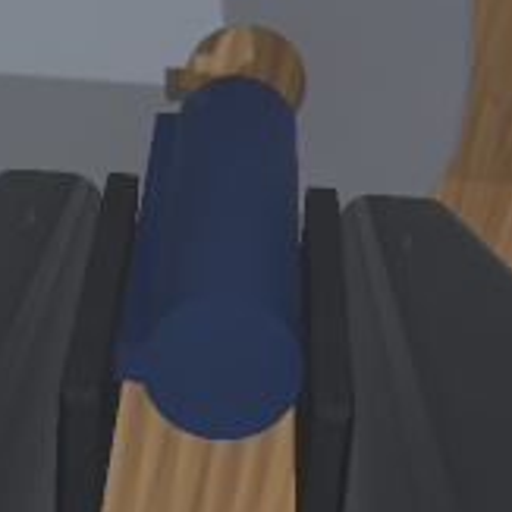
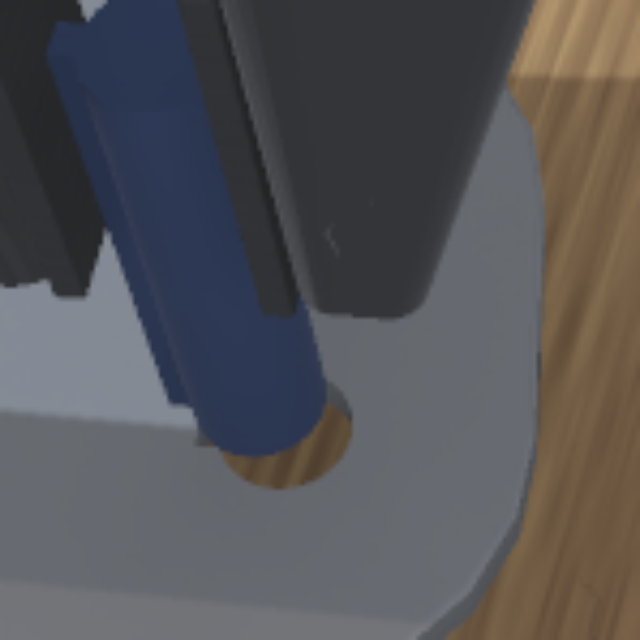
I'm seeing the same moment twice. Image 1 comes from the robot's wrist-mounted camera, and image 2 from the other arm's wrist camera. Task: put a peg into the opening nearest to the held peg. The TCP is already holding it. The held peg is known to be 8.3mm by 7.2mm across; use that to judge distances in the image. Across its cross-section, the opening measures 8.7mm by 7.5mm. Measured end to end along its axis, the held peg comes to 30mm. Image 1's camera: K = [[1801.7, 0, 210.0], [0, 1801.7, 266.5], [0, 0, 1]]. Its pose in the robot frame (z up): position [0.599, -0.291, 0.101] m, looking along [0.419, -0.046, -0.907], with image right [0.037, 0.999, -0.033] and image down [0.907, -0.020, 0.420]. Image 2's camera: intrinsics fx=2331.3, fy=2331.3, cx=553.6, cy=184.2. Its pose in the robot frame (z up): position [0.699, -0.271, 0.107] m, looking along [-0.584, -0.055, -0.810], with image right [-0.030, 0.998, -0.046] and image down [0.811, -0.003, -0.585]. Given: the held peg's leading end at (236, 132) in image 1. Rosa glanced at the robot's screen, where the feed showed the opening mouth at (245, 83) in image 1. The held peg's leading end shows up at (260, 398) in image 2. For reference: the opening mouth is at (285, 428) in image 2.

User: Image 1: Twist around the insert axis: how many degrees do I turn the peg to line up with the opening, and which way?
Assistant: 6°, counterclockwise
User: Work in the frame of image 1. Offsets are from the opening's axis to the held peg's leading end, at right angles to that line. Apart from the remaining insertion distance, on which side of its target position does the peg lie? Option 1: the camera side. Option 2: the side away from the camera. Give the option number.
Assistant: 2
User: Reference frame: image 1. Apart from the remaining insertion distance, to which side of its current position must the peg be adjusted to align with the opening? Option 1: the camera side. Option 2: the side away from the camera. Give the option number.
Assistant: 1
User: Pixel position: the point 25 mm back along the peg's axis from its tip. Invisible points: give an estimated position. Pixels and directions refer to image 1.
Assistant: (225, 323)
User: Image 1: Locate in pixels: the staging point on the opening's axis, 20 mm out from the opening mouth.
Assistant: (238, 210)
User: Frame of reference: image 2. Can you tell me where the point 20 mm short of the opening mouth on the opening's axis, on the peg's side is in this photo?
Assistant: (227, 222)
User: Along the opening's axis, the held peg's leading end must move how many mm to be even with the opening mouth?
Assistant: 5 mm
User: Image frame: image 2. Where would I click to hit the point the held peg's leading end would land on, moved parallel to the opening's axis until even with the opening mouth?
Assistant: (274, 448)
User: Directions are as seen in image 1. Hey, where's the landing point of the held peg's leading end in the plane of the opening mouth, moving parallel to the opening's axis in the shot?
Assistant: (237, 102)
